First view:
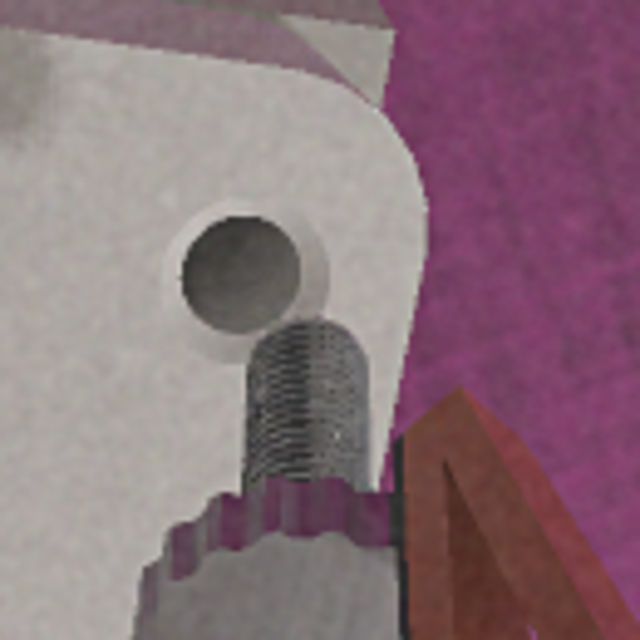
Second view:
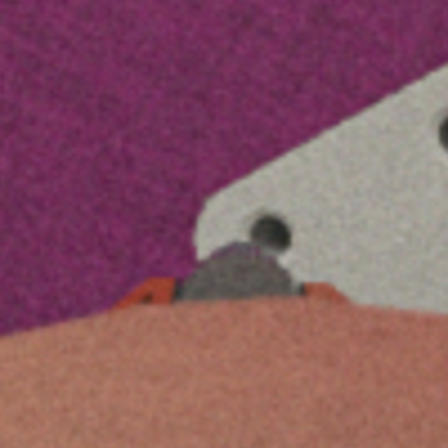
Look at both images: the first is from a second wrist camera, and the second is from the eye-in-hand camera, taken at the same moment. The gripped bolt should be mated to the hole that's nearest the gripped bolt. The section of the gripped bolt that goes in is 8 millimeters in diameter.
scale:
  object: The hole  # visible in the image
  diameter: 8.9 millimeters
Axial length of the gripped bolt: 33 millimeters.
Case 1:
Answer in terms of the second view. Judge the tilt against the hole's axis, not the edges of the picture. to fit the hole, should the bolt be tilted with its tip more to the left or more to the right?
right

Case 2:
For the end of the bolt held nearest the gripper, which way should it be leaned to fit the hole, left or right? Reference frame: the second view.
left

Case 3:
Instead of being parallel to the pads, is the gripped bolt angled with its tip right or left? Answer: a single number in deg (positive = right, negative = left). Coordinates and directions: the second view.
0.0
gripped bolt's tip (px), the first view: (308, 367)
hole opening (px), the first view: (245, 282)
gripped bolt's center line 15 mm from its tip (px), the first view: (307, 493)
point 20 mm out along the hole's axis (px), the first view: (301, 369)
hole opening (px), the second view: (267, 239)
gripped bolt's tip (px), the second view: (237, 260)
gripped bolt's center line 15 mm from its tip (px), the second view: (238, 281)
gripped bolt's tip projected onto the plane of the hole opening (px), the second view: (265, 238)
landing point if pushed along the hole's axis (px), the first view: (250, 279)

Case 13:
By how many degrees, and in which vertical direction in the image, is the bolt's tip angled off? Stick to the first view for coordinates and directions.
11.5° up
